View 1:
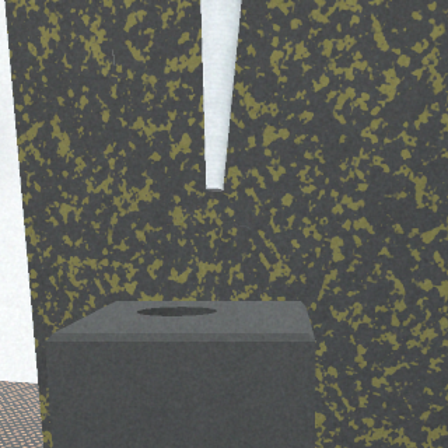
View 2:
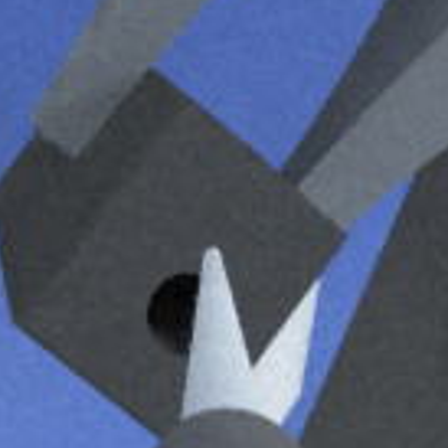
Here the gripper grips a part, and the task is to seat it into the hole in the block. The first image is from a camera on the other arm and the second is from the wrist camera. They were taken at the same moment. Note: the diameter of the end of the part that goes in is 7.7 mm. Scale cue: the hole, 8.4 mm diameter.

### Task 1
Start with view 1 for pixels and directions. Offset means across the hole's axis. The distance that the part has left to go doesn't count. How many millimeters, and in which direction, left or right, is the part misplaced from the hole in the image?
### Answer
4.0 mm, right

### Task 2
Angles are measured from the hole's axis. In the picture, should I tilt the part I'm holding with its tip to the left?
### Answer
No

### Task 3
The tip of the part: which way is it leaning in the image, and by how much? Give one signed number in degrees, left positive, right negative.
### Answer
3.4°

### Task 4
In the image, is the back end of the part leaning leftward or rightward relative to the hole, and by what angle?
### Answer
Rightward, 3.4°

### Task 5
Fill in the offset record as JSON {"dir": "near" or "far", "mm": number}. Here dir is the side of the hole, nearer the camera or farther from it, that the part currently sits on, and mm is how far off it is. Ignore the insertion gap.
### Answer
{"dir": "near", "mm": 7.5}

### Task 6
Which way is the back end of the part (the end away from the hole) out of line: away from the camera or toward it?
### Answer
Away from the camera

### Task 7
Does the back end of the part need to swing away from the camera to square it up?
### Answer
No

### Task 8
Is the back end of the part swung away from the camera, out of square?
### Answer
Yes
